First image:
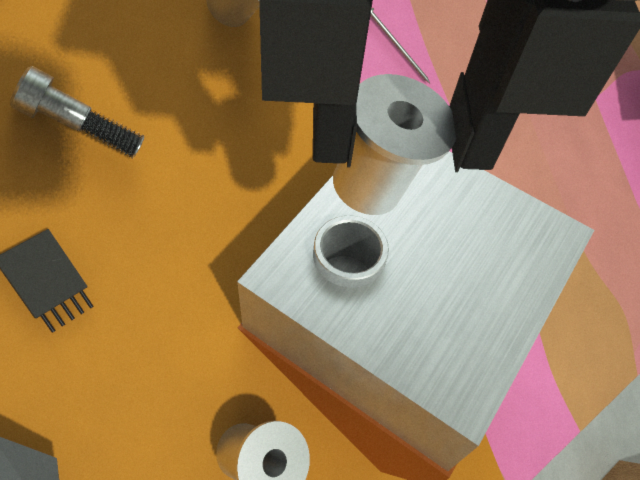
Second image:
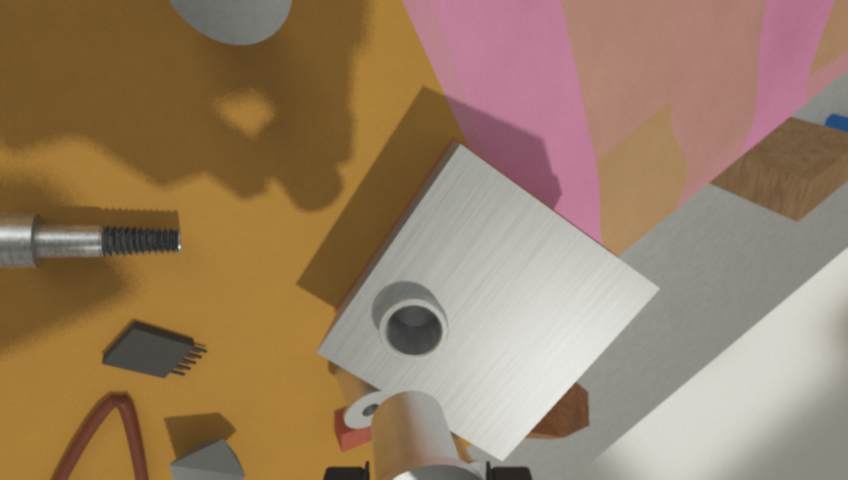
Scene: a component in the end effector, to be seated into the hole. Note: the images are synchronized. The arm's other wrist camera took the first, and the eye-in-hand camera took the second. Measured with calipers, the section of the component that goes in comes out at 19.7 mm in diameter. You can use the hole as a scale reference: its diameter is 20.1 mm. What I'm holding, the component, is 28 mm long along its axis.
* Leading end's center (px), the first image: (367, 185)
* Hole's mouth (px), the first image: (351, 245)
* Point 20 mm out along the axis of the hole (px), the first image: (358, 212)
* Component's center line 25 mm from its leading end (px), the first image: (400, 124)
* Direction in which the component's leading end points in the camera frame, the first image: [-0.26, 0.51, 0.82]
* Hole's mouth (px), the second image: (413, 331)
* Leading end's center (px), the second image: (407, 422)
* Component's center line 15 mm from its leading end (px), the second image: (417, 466)
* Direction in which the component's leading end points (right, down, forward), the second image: [-0.20, -0.27, 0.94]
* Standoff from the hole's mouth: 41 mm
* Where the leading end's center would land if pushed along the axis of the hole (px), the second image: (413, 344)
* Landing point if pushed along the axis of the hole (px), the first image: (351, 259)
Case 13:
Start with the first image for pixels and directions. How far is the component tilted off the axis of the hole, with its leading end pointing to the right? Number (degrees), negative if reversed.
-11
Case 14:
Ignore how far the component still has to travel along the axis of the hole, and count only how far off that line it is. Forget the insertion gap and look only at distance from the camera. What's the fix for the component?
Move it away from the camera.
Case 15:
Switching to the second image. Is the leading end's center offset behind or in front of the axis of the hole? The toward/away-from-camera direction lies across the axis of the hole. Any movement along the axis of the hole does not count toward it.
Behind
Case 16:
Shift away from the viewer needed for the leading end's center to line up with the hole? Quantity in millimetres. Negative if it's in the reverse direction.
-5
